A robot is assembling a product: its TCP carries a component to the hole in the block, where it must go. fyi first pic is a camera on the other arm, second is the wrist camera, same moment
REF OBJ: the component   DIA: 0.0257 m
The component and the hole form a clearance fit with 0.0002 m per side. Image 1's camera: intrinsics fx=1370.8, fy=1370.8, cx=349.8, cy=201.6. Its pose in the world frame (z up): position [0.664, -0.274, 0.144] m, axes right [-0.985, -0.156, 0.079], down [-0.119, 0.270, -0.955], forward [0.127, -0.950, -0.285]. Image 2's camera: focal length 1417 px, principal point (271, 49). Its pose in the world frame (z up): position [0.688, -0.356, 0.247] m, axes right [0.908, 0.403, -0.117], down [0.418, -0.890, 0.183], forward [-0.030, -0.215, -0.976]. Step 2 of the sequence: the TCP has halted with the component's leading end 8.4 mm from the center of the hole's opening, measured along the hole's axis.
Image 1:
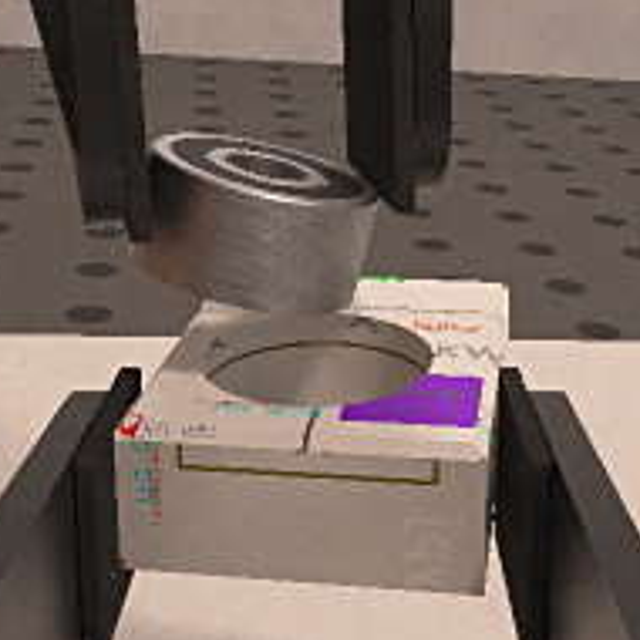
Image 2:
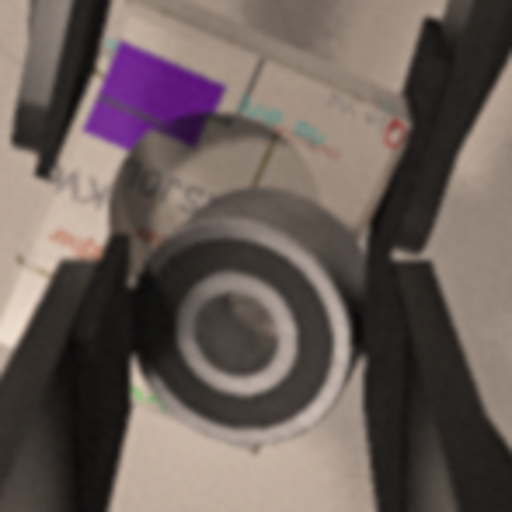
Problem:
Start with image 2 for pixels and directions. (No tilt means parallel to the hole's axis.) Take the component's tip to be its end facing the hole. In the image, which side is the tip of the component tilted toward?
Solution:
Right

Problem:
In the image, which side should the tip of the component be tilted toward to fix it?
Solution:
Left

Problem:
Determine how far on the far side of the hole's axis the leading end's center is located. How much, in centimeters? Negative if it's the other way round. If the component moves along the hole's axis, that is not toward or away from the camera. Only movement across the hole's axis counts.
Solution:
0.56

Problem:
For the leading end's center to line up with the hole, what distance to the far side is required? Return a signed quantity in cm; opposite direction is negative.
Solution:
-0.56
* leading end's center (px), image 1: (242, 271)
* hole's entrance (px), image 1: (316, 356)
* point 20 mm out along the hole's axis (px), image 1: (312, 183)
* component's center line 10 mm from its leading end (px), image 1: (262, 187)
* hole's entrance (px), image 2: (214, 216)
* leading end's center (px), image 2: (268, 294)
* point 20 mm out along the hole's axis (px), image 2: (202, 275)
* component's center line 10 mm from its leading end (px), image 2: (242, 326)
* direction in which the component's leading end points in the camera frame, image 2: [0.28, -0.19, 0.94]
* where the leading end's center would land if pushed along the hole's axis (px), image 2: (270, 268)
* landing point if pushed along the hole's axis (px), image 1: (245, 341)

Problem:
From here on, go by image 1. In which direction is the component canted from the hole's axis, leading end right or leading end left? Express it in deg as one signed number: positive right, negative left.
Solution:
-15
